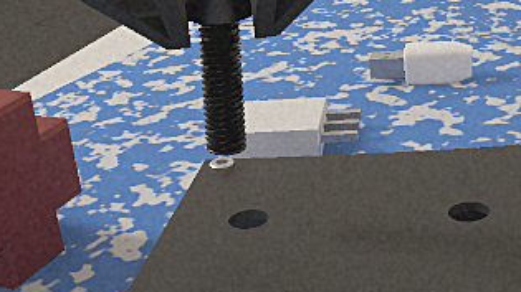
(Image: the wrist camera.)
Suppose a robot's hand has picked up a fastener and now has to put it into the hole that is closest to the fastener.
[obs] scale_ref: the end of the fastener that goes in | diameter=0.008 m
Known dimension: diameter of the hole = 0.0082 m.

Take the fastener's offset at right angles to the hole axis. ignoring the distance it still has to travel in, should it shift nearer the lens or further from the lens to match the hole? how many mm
further from the lens, 1.4 mm
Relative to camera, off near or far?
Near
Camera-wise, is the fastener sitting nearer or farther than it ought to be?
nearer
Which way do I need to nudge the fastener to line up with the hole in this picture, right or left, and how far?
Right, 2.3 mm
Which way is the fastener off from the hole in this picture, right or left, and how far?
Left, 2.3 mm
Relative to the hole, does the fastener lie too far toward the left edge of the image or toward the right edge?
It lies too far toward the left edge.
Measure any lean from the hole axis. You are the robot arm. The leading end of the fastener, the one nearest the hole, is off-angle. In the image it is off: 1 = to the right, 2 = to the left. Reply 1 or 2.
2
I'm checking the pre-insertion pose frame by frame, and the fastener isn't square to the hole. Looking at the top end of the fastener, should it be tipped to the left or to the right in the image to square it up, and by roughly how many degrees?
To the left, about 4°
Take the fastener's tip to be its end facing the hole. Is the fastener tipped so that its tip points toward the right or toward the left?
Its tip points toward the left.
